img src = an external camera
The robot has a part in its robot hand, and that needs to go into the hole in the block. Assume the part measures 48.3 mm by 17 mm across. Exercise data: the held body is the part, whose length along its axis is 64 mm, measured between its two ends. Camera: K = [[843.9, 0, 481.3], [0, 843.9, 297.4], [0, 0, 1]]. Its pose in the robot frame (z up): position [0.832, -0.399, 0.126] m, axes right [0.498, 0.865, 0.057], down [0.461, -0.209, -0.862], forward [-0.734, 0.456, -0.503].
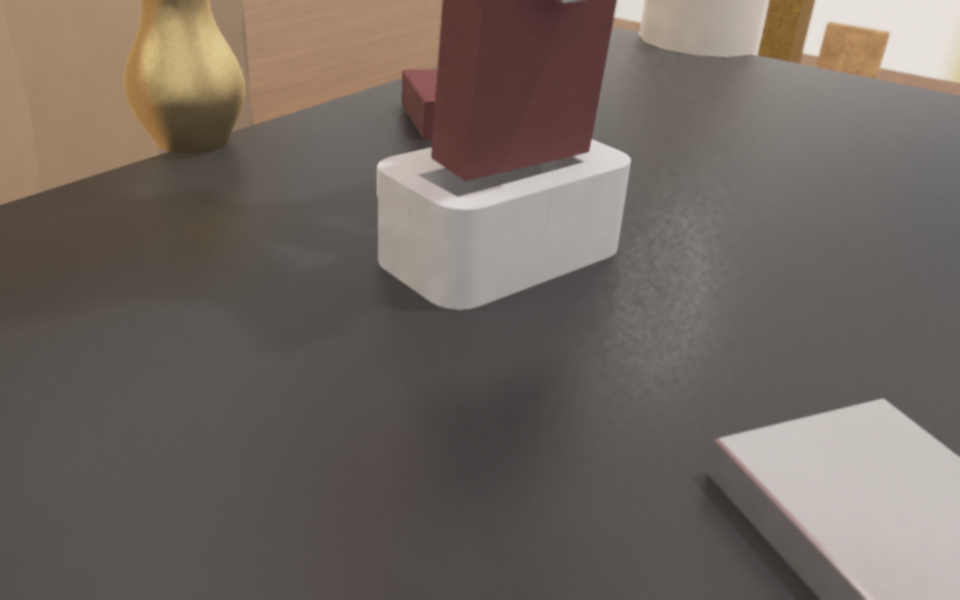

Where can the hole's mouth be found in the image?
[503, 168]
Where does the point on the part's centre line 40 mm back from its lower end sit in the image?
[529, 22]
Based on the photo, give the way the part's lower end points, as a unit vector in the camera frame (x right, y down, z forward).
[-0.10, 0.83, 0.54]
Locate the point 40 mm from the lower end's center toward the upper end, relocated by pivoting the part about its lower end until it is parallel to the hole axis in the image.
[523, 20]
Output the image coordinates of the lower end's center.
[512, 156]
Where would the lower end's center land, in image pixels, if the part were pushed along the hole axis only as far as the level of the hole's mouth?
[511, 166]
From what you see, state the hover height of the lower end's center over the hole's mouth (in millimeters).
3.1 mm
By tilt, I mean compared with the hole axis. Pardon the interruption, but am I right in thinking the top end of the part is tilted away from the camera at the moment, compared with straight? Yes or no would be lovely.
No
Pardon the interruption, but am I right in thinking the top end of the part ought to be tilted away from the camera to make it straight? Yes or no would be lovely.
Yes
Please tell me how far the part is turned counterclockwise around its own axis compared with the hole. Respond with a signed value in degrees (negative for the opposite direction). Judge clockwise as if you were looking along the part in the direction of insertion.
-2.2
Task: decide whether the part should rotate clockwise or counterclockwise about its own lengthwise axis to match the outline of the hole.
counterclockwise
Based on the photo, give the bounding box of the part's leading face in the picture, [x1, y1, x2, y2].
[433, 134, 586, 181]
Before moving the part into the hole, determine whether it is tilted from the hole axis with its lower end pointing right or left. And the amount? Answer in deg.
left, 2.7°
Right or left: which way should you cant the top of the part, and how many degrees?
Left, 2.7 degrees
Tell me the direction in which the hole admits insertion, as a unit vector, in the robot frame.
[0.00, 0.00, -1.00]
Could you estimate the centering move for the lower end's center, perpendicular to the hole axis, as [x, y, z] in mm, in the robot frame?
[0.6, -3.3, 0.0]
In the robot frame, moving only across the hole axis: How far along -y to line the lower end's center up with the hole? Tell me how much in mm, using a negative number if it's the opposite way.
3.3
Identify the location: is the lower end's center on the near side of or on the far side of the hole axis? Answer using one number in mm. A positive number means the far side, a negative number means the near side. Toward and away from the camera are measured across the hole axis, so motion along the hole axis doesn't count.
2.3
